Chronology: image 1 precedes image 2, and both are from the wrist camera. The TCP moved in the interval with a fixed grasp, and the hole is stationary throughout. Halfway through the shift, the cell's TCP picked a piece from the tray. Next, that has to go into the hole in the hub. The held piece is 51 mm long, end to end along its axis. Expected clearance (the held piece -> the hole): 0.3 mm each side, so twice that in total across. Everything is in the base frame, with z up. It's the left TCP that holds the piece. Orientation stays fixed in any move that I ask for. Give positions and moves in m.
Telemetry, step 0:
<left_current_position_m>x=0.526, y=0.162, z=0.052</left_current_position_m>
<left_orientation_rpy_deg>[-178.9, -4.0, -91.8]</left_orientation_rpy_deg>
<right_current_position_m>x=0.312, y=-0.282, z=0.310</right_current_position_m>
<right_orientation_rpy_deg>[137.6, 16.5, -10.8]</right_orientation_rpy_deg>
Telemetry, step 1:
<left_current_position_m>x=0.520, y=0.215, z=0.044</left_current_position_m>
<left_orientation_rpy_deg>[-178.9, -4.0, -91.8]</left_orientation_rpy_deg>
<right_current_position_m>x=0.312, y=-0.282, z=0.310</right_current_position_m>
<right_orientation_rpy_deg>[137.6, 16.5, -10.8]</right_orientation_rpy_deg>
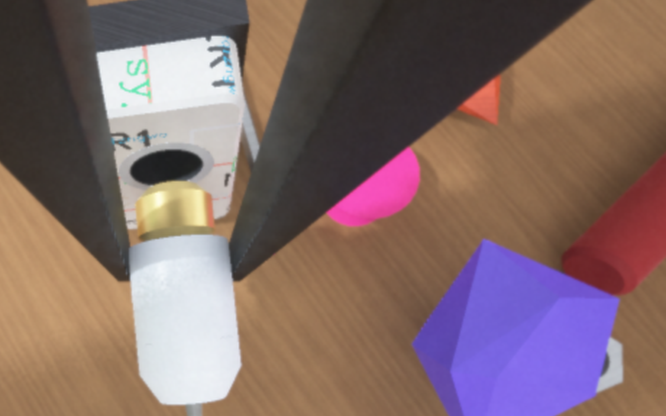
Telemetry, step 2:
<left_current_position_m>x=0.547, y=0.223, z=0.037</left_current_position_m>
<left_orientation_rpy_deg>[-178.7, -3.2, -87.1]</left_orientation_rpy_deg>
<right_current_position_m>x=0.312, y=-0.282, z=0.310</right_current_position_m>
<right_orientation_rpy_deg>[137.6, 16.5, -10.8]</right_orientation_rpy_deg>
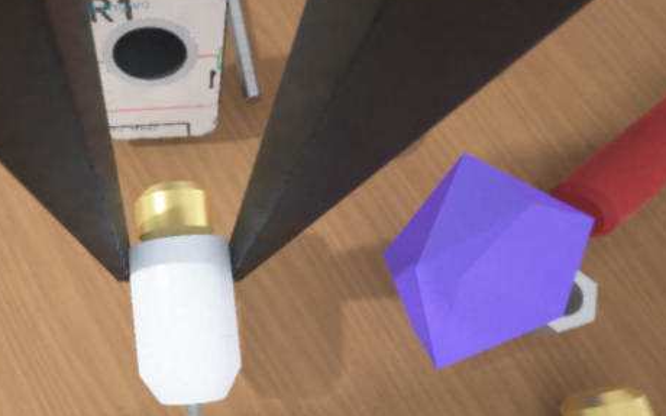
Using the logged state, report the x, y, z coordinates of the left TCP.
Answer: x=0.547, y=0.223, z=0.037
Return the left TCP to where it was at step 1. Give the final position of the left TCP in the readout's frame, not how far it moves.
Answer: x=0.520, y=0.215, z=0.044
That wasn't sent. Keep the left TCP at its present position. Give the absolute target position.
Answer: x=0.547, y=0.223, z=0.037
